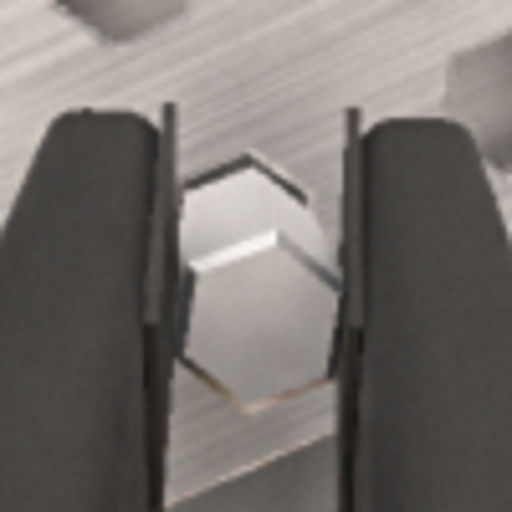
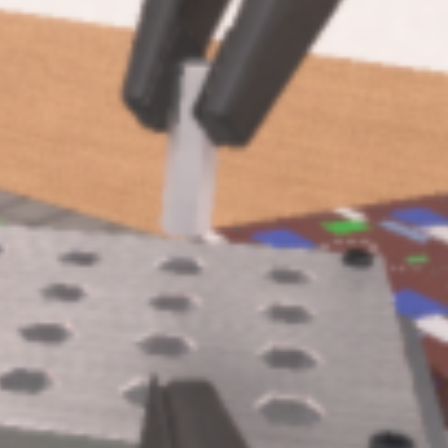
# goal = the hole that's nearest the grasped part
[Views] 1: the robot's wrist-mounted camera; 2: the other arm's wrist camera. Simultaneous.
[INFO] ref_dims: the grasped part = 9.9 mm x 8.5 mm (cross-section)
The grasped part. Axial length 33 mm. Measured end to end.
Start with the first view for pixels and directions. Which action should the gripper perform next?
Twist the grasped part 4° anticlockwise, as seen from its back end. Then guide it straight in.
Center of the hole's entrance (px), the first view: x=240, y=227
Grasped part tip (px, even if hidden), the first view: x=242, y=238
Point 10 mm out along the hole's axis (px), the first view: x=240, y=243
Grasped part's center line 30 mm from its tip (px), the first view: x=259, y=316
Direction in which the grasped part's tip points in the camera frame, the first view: [-0.02, -0.14, 0.99]
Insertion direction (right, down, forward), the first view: [0.01, -0.12, 0.99]
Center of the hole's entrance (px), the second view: x=181, y=265
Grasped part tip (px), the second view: x=184, y=232
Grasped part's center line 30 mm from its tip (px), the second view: x=199, y=77
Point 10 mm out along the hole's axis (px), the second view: x=186, y=218
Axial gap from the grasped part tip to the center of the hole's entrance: 6.9 mm
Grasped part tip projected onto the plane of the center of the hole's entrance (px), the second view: x=180, y=265
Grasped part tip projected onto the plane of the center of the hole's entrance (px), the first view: x=242, y=227
